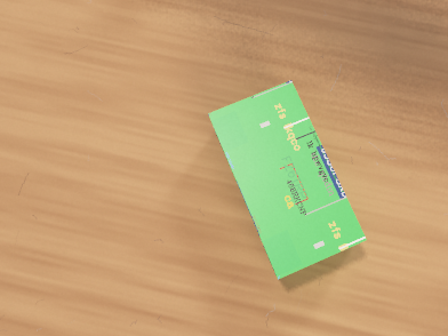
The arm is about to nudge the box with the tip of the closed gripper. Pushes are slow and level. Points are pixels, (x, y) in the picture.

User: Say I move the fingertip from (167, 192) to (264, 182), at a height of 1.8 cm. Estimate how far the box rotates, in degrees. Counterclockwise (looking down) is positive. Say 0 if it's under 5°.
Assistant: 0
